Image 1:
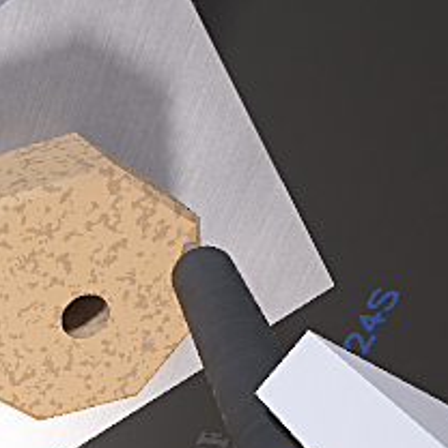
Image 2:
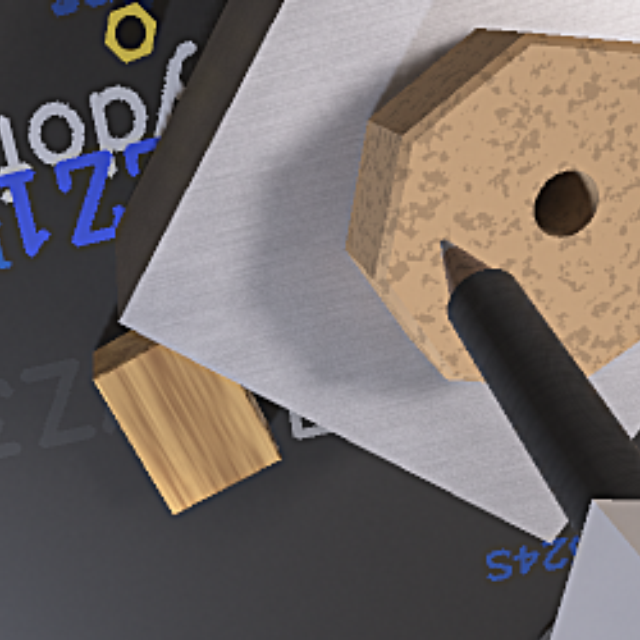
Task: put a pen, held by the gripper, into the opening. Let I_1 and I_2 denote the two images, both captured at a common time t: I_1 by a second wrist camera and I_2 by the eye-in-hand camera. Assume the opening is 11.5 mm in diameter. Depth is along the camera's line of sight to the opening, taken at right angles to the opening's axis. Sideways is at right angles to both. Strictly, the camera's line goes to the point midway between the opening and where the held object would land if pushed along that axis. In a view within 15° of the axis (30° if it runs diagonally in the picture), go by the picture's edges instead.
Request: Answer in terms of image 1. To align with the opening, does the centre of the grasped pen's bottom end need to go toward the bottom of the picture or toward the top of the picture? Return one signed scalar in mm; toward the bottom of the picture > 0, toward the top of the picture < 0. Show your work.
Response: Leading end at (186, 241), opening at (85, 316)
Gap along the axis ≈ 22.5 mm
Pushed straight in, it lands at (146, 207)
Its miss has a component of 111.1 px toward the top of the picture
Scale that way ≈ 4.26 px/mm
Offset = 111.1 / 4.26 = 26.1 mm
Answer: 26.1

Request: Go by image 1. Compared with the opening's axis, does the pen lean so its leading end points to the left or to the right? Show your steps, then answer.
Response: Leading end at (186, 241)
50 mm back along its center line: (231, 336)
If it were straight, that would be at (313, 350)
The difference has a component of 79.6 px to the left
At about 6.25 px/mm, that's 79.6 / 6.25 = 12.7 mm
Its rear end leans asin(12.7 / 50) = 15° that way, so its leading end points to the right
Answer: Right

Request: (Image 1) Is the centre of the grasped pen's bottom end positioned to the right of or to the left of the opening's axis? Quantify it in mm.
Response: 9.2 mm right

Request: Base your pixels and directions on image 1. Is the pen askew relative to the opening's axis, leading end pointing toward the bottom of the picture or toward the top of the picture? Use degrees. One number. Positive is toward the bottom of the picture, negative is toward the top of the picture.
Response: 2
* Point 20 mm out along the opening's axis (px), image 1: (113, 354)
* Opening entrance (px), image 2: (566, 204)
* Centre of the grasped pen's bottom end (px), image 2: (443, 241)
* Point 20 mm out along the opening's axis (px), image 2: (610, 224)
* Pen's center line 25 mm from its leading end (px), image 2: (493, 317)
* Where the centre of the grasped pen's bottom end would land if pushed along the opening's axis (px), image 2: (410, 217)

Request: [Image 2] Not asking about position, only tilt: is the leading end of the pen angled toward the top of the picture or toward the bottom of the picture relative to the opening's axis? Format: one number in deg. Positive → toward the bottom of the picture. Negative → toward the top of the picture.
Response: -11

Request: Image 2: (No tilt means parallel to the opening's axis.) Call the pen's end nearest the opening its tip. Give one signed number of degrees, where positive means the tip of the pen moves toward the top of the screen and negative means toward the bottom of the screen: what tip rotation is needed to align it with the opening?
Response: -11
